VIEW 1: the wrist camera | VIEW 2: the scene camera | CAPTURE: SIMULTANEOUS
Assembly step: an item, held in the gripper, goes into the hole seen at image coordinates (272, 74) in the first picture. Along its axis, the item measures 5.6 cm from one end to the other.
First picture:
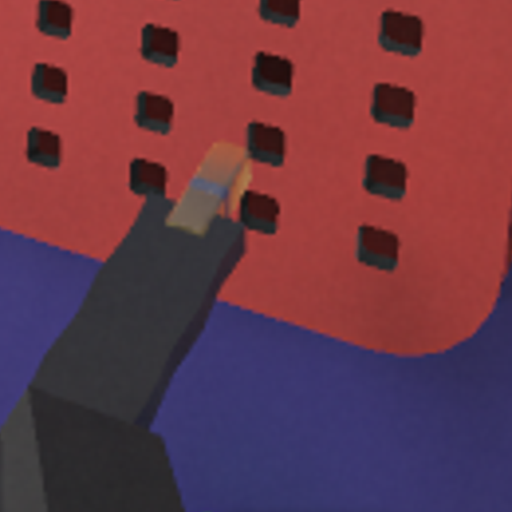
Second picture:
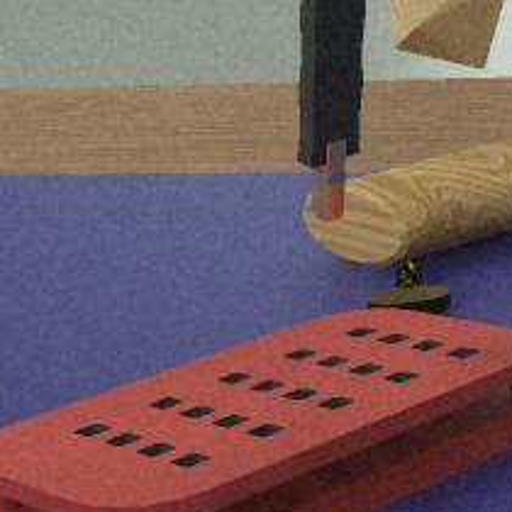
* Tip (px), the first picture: (234, 157)
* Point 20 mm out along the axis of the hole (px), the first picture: (209, 143)
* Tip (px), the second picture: (327, 216)
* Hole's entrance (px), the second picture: (332, 361)
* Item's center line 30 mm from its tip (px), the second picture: (333, 11)
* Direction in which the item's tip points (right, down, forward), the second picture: [-0.09, 0.77, 0.64]
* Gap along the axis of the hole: 21.4 mm
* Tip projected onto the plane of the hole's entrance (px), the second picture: (347, 356)
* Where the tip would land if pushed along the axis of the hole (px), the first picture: (299, 82)

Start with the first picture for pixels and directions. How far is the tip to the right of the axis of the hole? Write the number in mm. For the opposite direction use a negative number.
+3.0

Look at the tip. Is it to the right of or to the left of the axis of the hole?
Right

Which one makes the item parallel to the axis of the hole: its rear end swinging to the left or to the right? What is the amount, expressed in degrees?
Right, 3.3°

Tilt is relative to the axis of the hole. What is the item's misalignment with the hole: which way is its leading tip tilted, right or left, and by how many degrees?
Right, 3.3 degrees

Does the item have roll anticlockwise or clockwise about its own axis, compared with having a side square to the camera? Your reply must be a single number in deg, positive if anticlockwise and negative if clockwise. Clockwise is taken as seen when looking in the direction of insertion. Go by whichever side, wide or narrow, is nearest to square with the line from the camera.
+23.5

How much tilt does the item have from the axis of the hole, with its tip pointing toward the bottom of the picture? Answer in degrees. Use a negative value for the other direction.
-16.6

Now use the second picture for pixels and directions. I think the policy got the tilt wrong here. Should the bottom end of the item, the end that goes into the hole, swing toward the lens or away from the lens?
toward

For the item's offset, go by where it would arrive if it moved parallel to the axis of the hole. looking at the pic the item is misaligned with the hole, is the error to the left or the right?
to the right

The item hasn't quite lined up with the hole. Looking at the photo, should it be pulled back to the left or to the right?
It should be pulled back to the left.
